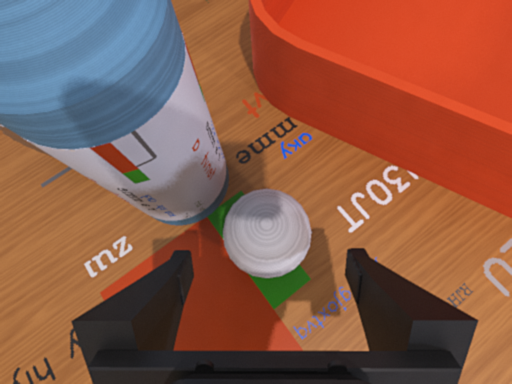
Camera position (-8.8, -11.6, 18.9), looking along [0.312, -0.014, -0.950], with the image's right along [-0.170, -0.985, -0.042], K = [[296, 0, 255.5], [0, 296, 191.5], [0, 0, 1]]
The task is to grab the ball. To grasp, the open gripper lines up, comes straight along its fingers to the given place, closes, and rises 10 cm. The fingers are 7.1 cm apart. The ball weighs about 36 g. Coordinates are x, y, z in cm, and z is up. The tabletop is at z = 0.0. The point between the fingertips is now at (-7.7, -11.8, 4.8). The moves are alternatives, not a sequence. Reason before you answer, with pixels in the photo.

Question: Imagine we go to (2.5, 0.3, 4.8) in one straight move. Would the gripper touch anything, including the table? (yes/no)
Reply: Path of the gripper's tip: (268, 262) to (26, 119)
Height above the table: 4.8 cm to 4.8 cm
After 2.8 cm, a finger hits the ball at (292, 243).
Answer: yes

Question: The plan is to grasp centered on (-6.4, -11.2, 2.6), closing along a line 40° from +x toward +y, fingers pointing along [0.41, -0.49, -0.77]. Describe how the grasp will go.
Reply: Open fingertips: (206, 204) and (305, 288)
Their height above the table: 2.6 cm
Way in: a finger hits the bottle at (163, 200).
Answer: A finger hits the bottle on the way in.
